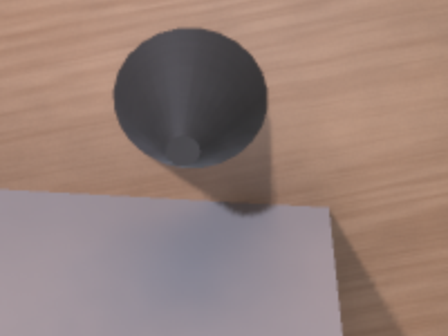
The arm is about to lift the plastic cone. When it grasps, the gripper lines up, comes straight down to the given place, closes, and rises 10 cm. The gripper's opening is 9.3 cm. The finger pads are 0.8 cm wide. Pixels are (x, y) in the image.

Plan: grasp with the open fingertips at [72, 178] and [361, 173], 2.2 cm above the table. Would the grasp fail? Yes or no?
Yes
